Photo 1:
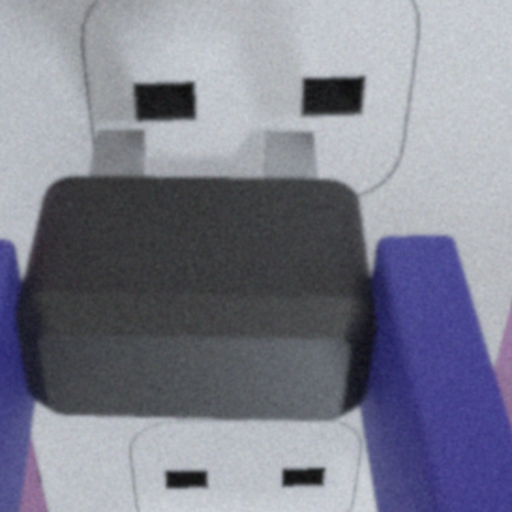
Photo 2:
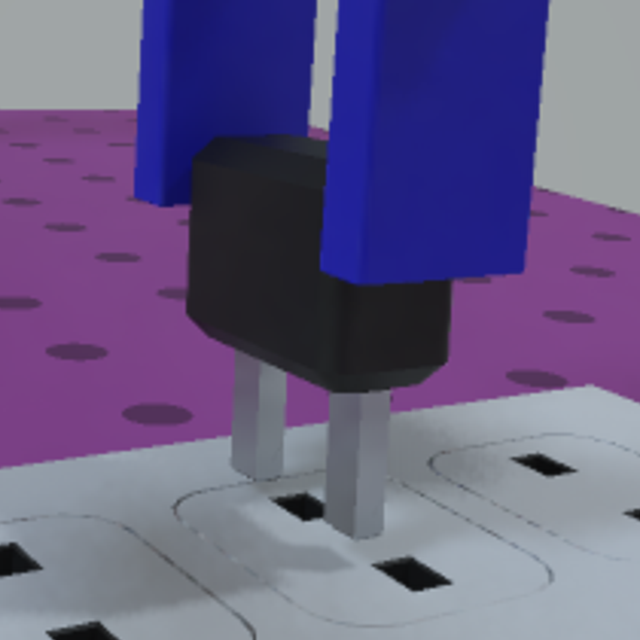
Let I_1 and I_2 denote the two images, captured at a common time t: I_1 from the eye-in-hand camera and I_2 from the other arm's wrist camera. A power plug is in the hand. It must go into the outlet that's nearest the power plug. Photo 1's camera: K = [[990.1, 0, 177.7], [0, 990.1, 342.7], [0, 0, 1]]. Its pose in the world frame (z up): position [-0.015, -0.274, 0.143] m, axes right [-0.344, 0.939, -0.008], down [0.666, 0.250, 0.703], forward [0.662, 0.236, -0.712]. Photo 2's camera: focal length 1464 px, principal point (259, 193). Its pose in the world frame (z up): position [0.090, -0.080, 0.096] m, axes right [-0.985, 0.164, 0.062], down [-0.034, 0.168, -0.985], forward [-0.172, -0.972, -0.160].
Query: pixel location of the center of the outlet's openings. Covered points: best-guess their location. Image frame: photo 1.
(248, 99)
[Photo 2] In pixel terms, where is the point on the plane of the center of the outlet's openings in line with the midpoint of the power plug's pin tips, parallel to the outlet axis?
(300, 526)
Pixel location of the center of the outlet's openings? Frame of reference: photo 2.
(355, 538)
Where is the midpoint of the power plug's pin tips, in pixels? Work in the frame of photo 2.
(301, 501)
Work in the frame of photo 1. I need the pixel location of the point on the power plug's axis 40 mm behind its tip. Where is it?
(194, 355)
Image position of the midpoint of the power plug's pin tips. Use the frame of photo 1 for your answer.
(205, 141)
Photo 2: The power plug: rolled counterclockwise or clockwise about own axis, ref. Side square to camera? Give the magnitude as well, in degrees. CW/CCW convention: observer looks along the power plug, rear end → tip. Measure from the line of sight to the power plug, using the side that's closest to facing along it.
counterclockwise, 33.3°
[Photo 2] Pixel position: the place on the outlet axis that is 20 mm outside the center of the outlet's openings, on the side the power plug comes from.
(368, 378)
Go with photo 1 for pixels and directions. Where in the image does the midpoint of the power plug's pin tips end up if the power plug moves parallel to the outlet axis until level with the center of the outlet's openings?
(204, 128)
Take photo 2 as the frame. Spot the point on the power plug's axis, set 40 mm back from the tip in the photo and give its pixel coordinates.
(317, 176)
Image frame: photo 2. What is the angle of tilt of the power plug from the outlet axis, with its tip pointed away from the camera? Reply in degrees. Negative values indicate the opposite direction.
-1.8
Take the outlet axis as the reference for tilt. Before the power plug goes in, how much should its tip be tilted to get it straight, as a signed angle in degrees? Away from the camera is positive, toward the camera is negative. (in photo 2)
+1.8°
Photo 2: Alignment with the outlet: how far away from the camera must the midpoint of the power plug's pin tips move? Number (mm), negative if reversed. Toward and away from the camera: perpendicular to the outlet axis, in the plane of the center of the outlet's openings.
-2
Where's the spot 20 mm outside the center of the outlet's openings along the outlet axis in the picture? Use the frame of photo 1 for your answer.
(256, 189)
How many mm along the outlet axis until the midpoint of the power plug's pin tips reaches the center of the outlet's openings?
3 mm
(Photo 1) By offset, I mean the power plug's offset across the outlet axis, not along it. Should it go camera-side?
Yes.
